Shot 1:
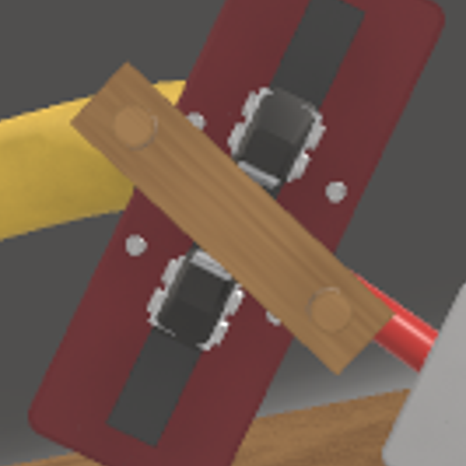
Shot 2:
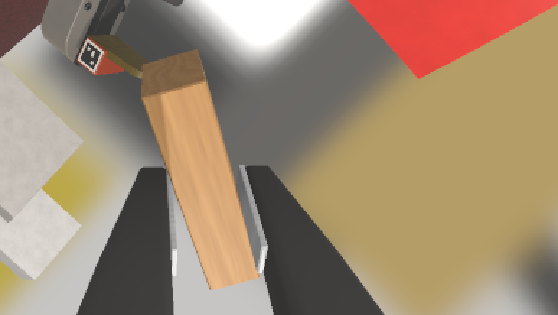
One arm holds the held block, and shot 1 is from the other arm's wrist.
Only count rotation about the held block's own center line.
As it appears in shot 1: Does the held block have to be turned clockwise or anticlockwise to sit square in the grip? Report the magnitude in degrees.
anticlockwise, 17°

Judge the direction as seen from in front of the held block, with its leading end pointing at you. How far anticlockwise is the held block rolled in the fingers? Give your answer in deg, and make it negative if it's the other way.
-17

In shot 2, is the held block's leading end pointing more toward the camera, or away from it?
away

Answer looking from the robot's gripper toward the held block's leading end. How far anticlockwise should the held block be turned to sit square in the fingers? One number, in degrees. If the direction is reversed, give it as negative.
-17

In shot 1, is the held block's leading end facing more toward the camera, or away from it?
toward
